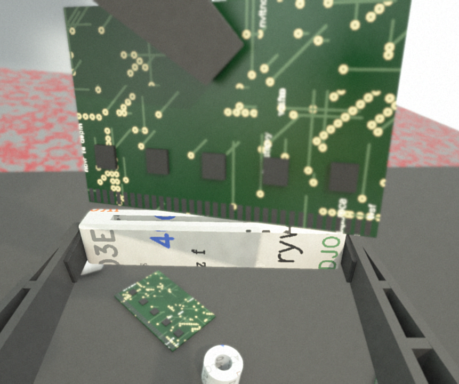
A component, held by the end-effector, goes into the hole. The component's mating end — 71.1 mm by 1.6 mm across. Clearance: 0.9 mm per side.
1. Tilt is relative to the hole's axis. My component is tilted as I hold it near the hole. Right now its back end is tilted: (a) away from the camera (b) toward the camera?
a
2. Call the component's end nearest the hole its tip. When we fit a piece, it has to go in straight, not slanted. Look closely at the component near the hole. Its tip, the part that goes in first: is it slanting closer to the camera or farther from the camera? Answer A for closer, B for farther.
A
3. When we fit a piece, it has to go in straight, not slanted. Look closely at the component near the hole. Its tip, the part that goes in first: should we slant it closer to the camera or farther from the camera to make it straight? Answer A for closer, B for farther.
B
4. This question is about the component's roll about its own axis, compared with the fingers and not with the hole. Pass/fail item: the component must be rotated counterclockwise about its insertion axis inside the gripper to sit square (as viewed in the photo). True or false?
True
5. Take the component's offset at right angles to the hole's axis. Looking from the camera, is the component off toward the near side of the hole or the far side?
Near side
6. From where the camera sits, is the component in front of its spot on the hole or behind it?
in front
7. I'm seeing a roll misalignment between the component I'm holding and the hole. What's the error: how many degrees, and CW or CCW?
14° CW
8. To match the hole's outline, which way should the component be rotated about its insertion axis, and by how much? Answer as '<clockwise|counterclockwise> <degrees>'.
counterclockwise 14
